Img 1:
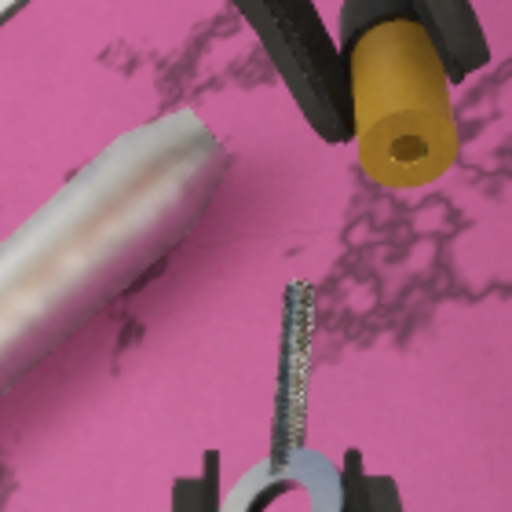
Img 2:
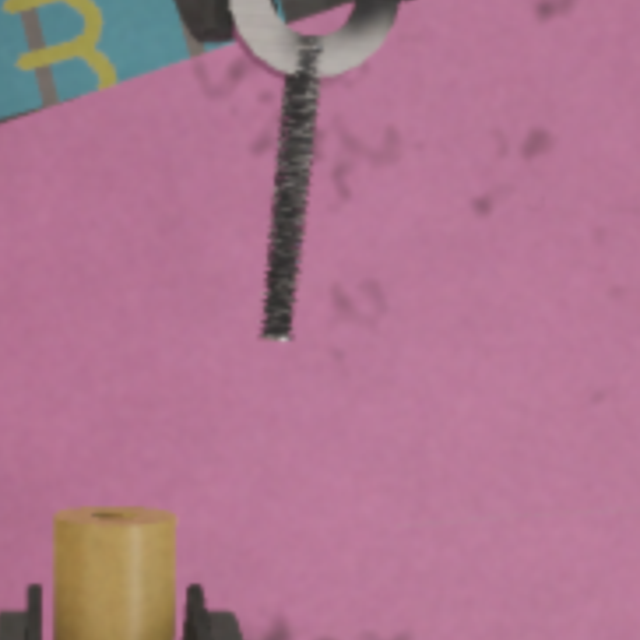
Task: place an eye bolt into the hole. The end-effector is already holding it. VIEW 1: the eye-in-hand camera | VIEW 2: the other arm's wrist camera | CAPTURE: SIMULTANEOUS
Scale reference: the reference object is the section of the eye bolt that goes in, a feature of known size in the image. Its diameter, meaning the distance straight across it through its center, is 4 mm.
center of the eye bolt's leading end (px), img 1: [299, 288]
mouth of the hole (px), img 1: [408, 150]
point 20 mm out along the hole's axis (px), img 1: [422, 254]
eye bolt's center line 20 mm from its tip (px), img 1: [289, 414]
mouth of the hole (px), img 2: [114, 515]
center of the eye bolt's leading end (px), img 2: [275, 340]
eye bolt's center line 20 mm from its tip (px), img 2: [296, 140]
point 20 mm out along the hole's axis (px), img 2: [116, 328]
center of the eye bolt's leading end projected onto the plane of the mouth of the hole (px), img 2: [270, 518]
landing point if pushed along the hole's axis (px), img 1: [297, 193]
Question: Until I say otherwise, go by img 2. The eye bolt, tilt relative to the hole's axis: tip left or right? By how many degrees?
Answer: 4.3 degrees left
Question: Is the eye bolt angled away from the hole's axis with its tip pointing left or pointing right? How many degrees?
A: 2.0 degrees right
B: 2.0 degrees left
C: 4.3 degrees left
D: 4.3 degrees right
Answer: C
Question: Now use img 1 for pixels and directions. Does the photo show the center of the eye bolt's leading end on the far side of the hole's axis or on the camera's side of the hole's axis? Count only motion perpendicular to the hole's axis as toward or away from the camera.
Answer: far side
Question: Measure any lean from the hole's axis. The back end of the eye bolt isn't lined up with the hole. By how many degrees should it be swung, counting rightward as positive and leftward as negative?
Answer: +4.2°
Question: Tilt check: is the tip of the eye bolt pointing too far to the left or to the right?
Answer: right
